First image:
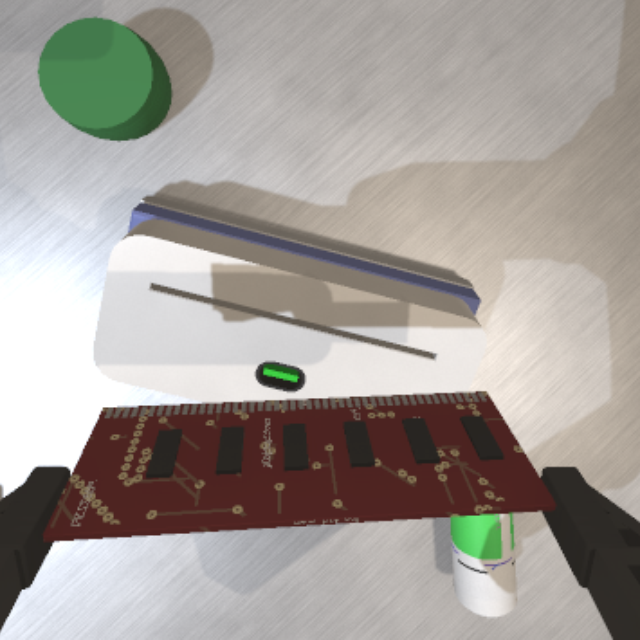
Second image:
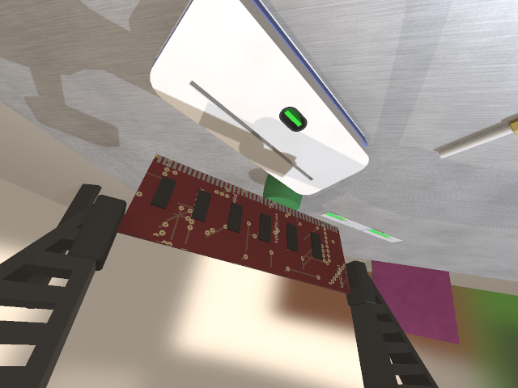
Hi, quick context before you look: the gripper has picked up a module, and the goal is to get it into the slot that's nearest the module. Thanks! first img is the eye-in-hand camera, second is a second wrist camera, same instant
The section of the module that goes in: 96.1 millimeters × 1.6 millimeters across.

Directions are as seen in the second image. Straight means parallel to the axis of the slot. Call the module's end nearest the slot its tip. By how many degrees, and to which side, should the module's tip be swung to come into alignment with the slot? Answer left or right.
3 degrees, left
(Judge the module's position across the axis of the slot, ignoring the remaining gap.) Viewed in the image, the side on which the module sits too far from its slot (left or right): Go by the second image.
Left
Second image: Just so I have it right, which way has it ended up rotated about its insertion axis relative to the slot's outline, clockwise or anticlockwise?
Anticlockwise
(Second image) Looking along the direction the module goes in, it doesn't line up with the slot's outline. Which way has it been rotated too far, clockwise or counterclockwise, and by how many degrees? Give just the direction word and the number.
counterclockwise 15
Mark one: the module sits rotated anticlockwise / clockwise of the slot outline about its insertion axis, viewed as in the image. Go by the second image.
anticlockwise
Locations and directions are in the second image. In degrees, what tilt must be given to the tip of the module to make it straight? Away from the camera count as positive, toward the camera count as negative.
-3°
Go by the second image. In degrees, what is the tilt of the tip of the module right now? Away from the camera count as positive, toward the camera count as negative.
+3°
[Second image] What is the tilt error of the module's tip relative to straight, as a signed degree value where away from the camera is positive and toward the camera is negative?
+3°
